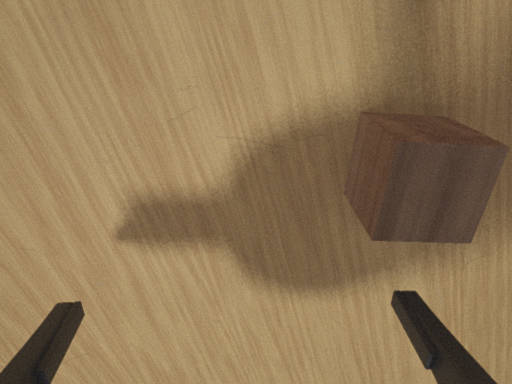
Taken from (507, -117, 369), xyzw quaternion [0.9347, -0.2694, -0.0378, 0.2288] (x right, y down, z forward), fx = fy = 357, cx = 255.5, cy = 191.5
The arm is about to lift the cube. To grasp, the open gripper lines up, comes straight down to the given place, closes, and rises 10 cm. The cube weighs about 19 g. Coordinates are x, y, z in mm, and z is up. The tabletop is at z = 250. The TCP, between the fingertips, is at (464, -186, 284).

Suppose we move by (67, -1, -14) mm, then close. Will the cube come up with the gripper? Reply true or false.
true

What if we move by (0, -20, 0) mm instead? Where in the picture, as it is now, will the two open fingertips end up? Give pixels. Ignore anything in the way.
(127, 344) and (412, 333)

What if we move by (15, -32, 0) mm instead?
(186, 348) and (464, 337)

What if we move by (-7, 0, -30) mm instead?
(99, 257) and (345, 250)

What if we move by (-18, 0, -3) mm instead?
(45, 323) and (338, 312)

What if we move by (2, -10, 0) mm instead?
(111, 324) and (408, 313)
